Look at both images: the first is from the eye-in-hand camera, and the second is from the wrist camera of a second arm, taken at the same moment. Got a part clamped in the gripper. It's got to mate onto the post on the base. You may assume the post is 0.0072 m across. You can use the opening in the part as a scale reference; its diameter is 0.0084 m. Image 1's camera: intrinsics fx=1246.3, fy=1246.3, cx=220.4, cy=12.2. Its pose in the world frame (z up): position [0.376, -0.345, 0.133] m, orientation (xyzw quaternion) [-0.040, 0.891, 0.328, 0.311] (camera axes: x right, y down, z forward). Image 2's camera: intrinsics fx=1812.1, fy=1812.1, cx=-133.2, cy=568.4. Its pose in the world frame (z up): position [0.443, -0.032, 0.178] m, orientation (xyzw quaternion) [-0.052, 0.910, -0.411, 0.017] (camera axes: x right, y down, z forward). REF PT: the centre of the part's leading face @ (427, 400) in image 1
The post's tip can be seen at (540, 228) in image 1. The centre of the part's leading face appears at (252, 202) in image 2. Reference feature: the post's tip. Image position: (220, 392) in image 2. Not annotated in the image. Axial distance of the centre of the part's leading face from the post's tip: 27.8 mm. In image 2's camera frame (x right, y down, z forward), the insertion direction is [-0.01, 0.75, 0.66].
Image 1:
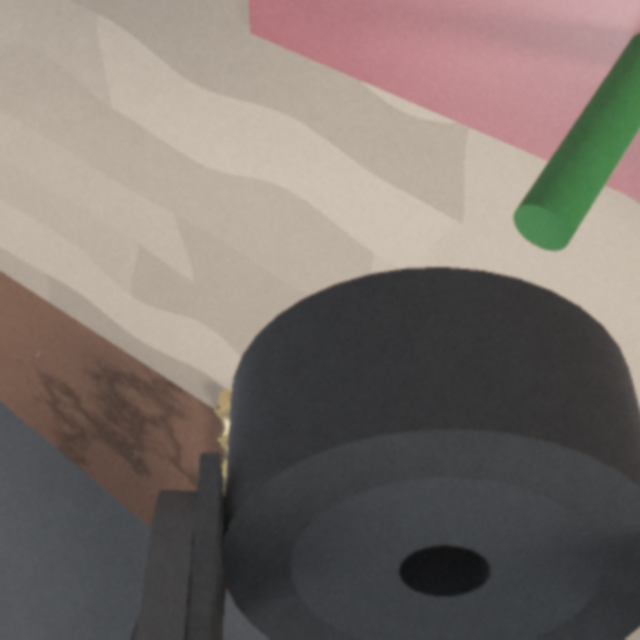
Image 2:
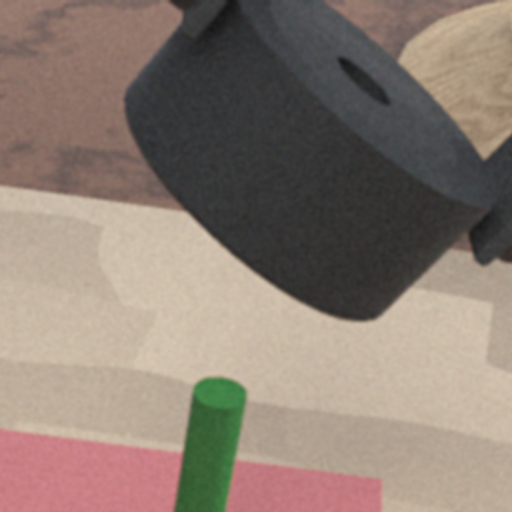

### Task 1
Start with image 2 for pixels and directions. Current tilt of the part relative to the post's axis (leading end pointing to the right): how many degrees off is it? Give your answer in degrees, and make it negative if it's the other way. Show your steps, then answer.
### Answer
Leading end at (252, 202)
10 mm back along its center line: (309, 140)
If it were straight, that would be at (265, 128)
The difference has a component of 45.8 px to the right
At about 8.61 px/mm, that's 45.8 / 8.61 = 5.3 mm
Its back end leans asin(5.3 / 10) = 32° that way, so its leading end points to the left
Final answer: -32
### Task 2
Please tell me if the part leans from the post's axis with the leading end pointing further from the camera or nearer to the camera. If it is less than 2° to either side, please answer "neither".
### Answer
Nearer
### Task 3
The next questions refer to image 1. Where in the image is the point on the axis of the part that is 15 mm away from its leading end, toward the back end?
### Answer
(440, 530)
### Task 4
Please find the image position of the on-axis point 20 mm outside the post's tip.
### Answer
(462, 349)
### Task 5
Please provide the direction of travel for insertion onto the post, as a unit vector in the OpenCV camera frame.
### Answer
[0.58, -0.56, 0.59]
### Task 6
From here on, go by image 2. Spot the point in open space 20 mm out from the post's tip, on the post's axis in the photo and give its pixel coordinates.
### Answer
(242, 260)
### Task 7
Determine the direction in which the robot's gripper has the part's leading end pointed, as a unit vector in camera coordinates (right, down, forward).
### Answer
[-0.56, 0.62, 0.55]
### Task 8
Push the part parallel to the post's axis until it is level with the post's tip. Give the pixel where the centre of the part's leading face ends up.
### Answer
(220, 389)
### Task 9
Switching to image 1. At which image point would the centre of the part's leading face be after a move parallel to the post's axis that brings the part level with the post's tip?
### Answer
(541, 225)
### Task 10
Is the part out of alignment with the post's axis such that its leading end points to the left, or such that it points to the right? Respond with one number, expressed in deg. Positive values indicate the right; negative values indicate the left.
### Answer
-30
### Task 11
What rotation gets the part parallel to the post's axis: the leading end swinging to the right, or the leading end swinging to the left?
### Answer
Right
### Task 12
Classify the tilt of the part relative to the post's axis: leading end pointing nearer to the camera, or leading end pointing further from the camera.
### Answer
Further
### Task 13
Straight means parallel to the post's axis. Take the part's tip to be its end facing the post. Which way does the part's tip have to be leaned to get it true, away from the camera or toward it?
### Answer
Toward
